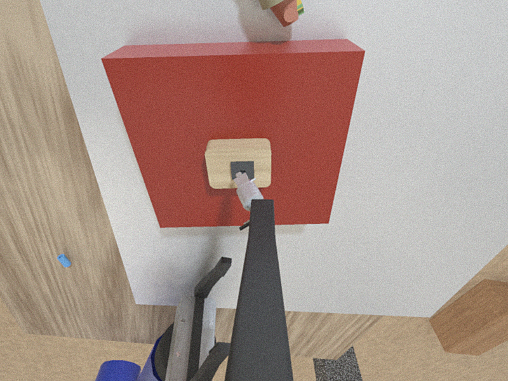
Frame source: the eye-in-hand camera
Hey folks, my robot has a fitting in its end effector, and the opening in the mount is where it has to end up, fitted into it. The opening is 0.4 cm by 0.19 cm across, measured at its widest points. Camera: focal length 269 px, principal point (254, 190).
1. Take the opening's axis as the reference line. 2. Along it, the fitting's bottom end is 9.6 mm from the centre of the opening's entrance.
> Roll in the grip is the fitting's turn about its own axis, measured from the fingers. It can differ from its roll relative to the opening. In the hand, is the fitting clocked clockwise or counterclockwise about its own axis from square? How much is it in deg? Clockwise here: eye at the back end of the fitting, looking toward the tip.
Can't tell exactly from this view: somewhere between 11 degrees counterclockwise and 60 degrees counterclockwise. I'd look again from closer, or from another side.
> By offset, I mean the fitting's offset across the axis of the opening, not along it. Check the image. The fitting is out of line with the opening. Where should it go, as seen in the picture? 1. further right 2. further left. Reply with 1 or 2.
1
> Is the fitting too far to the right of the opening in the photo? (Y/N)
N
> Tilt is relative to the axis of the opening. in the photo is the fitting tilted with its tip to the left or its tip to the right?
left
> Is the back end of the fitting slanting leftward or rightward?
It slants rightward.
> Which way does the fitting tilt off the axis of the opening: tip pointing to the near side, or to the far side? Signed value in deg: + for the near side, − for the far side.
-6
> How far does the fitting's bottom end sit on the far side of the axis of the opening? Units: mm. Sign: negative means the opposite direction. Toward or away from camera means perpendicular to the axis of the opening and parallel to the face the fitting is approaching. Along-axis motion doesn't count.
-5
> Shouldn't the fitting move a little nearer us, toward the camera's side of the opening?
No
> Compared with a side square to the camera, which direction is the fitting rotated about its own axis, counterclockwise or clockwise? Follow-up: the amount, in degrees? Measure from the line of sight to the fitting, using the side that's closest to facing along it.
Hard to tell from this view: probably between 40 degrees clockwise and 9 degrees counterclockwise. A closer look or another angle would help.
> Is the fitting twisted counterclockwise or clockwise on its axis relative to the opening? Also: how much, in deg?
Hard to tell from this view: probably between 15 degrees clockwise and 34 degrees counterclockwise. A closer look or another angle would help.
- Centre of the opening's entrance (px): (242, 171)
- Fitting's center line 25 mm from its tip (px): (250, 196)
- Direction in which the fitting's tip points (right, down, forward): [-0.30, -0.54, 0.79]
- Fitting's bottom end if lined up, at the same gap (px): (242, 180)
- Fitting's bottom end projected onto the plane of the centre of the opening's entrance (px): (238, 165)
